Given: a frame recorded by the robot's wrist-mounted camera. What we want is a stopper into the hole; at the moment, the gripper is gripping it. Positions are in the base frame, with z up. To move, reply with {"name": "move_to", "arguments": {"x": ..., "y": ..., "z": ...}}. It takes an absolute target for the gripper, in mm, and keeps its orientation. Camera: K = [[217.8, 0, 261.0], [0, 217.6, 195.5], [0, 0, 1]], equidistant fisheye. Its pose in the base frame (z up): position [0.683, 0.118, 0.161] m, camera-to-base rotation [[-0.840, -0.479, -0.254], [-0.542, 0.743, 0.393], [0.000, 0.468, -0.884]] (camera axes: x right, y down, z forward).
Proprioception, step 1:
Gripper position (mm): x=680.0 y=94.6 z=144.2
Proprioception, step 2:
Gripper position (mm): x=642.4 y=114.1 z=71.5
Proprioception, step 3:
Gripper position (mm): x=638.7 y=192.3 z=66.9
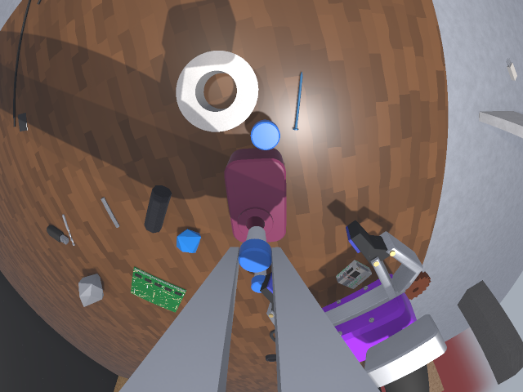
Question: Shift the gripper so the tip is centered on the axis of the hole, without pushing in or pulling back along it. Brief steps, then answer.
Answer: Now at x=638.7 y=192.3 z=66.9
Move by x=-1.7 y=5.3 z=0.0
x: 638.7 - 1.7 = 637.0
y: 192.3 + 5.3 = 197.6
z: 66.9 + 0.0 = 66.9
So: {"name": "move_to", "arguments": {"x": 637.0, "y": 197.6, "z": 66.9}}
